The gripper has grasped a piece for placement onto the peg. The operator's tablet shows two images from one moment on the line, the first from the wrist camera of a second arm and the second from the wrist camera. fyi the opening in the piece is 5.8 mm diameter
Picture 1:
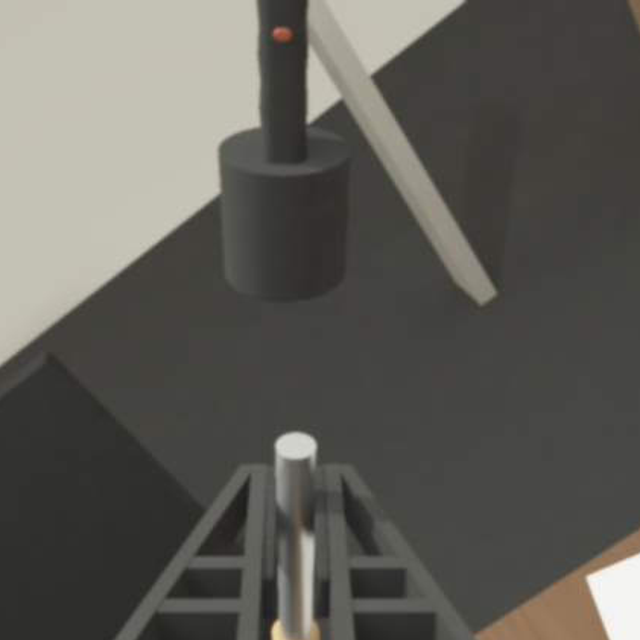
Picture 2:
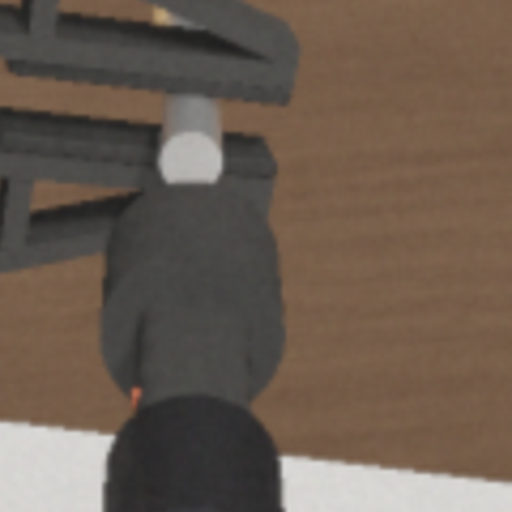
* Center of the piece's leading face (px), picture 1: (285, 272)
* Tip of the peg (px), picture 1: (295, 445)
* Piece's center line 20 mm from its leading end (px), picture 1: (283, 88)
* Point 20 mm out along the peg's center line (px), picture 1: (295, 316)
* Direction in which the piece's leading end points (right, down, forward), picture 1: [0.00, 0.75, 0.66]
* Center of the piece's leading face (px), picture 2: (191, 262)
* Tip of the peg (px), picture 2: (191, 162)
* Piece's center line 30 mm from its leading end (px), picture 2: (192, 434)
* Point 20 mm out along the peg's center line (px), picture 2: (191, 249)
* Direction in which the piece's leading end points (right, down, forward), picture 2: [0.00, -0.54, 0.84]
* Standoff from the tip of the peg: 25.8 mm
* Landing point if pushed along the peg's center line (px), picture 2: (191, 148)
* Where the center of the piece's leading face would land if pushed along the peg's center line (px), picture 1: (286, 446)

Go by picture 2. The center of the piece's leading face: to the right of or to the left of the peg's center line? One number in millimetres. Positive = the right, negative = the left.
0.0
